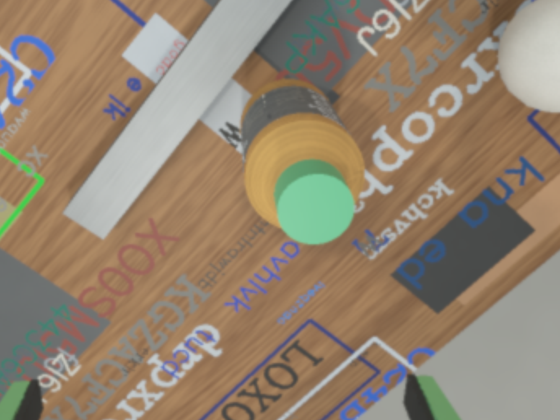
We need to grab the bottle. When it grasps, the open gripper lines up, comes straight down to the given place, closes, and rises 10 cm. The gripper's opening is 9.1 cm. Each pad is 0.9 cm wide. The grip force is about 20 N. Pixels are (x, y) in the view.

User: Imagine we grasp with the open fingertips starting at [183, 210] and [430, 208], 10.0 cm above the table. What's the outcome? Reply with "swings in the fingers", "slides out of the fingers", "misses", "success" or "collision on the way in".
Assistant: success
